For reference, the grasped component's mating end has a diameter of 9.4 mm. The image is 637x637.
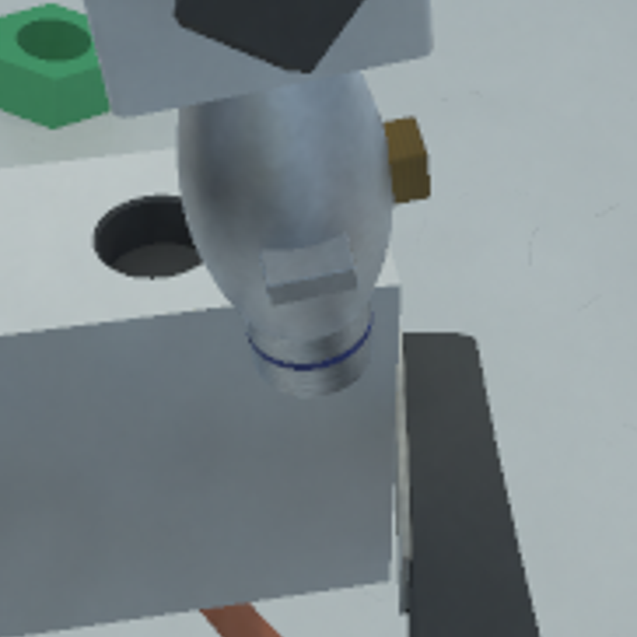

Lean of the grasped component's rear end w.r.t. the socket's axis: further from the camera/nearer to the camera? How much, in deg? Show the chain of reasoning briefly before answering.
If it were straight, the grasped component would be seen about 45° from end-on
It's seen about 41° from end-on
Its rear end leans 45 - 41 = 4° nearer to the camera, so its leading end points further from the camera
Answer: nearer, 4°

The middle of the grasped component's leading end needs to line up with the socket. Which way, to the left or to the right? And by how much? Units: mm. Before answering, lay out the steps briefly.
Leading end at (314, 352), socket at (156, 235)
Gap along the axis ≈ 1.9 mm
Pushed straight in, it lands at (314, 369)
Its miss has a component of 149.1 px to the right
Scale that way ≈ 12.41 px/mm
Offset = 149.1 / 12.41 = 12.0 mm
Answer: left, 12.0 mm

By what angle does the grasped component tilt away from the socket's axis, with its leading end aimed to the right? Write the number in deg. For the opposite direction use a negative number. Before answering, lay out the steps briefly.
Leading end at (314, 352)
20 mm back along its center line: (282, 158)
If it were straight, that would be at (311, 144)
The difference has a component of 29.8 px to the left
At about 14.75 px/mm, that's 29.8 / 14.75 = 2.0 mm
Its rear end leans asin(2.0 / 20) = 6° that way, so its leading end points to the right
Answer: +6

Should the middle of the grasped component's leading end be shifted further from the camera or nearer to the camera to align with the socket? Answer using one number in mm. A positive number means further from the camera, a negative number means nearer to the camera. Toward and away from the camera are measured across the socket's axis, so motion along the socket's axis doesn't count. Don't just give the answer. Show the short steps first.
Leading end at (314, 352), socket at (156, 235)
Gap along the axis ≈ 1.9 mm
Pushed straight in, it lands at (314, 369)
Its miss has a component of 142.5 px nearer to the camera
Scale that way ≈ 8.49 px/mm
Offset = 142.5 / 8.49 = 16.8 mm
Answer: +16.8
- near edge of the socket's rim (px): (157, 275)
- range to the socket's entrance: 14.2 cm
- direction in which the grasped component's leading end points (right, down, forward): [0.10, 0.64, 0.76]
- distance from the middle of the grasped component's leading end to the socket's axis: 20.6 mm
